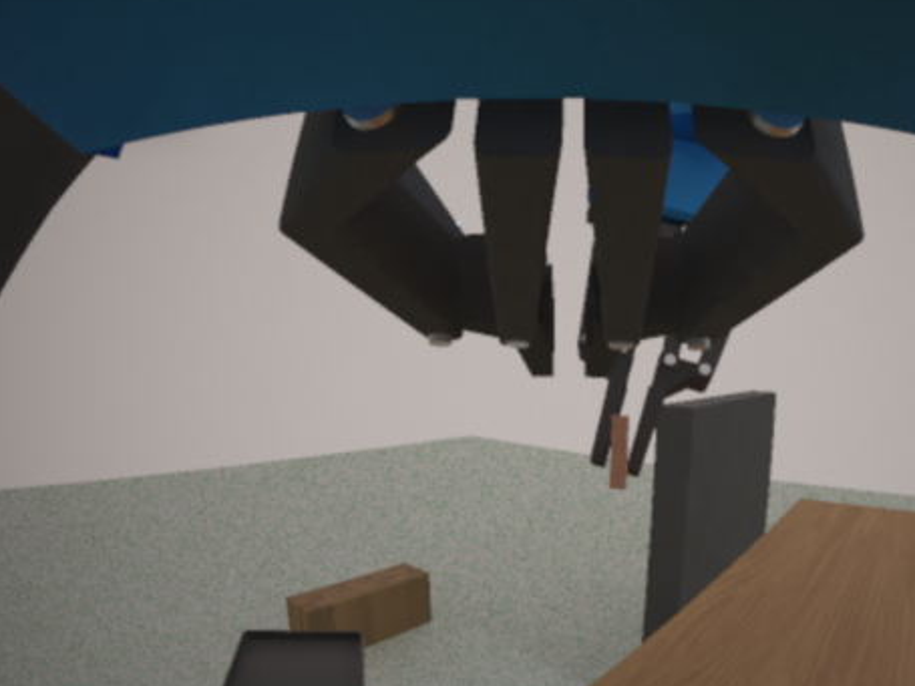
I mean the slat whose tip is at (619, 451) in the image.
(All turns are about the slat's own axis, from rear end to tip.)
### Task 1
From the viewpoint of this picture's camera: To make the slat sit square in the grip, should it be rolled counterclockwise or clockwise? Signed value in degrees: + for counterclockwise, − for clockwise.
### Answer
-13

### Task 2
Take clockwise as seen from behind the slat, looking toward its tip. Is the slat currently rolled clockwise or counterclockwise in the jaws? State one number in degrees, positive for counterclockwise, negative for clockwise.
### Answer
-13
